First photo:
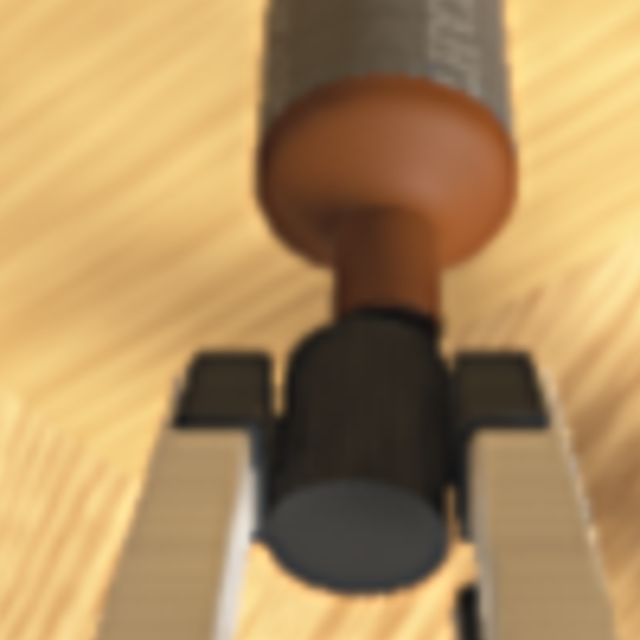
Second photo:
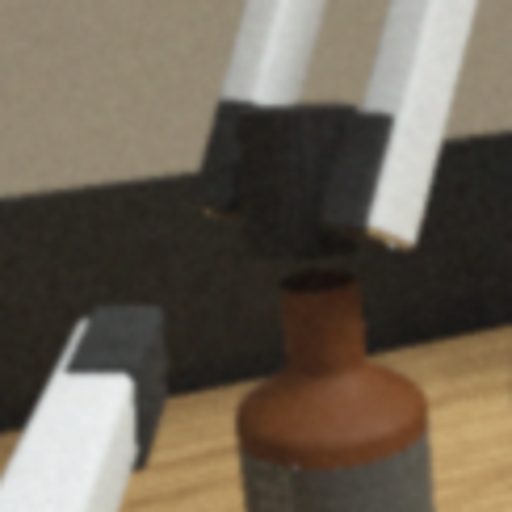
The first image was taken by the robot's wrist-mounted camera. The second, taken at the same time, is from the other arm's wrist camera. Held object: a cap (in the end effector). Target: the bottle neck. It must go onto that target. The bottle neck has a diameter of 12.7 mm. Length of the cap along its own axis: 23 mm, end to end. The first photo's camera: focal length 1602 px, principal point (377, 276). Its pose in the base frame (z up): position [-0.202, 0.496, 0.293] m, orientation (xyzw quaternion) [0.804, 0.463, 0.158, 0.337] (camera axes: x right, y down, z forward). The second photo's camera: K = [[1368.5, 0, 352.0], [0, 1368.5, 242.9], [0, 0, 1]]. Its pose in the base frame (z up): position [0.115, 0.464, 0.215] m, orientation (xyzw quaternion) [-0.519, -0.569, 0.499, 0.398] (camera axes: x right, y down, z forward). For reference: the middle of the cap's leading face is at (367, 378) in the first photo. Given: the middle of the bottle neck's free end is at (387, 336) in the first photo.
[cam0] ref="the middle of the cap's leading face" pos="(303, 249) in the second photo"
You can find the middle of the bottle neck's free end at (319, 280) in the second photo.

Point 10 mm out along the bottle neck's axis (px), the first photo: (387, 409)
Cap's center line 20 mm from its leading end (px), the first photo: (357, 521)
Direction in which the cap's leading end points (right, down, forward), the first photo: [0.04, -0.67, 0.74]
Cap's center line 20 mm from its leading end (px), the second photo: (297, 124)
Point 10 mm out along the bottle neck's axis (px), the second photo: (313, 220)
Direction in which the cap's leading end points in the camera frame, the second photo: [0.04, 0.98, 0.18]
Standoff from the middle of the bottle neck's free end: 5 mm
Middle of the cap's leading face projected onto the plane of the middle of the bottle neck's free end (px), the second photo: (305, 279)
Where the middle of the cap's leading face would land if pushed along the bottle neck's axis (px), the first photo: (367, 340)

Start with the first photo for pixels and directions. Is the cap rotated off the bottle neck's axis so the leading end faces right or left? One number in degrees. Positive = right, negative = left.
+3

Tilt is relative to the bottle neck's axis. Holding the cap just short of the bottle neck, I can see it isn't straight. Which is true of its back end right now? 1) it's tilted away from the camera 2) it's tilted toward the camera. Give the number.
2

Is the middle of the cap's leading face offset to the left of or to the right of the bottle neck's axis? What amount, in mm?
Left, 2 mm

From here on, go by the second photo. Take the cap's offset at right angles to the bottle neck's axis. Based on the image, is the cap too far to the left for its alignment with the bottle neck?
Yes

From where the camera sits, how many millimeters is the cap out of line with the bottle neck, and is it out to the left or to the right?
2 mm, to the left
